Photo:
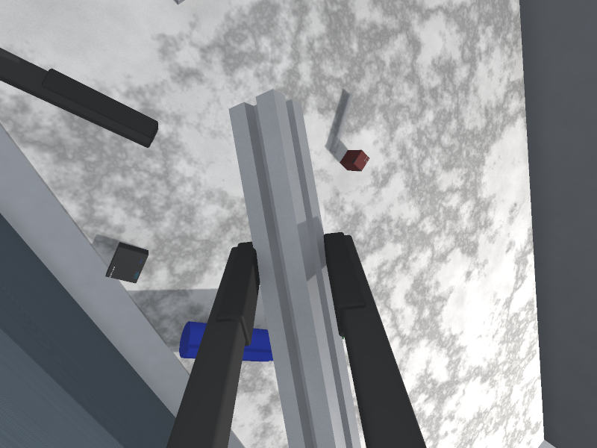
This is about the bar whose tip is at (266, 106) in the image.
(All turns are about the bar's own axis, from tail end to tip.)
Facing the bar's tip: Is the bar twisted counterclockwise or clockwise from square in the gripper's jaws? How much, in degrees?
clockwise, 27.6°
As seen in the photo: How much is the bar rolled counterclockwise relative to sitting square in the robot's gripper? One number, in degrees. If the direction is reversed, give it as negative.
27.6
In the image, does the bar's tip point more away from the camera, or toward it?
away
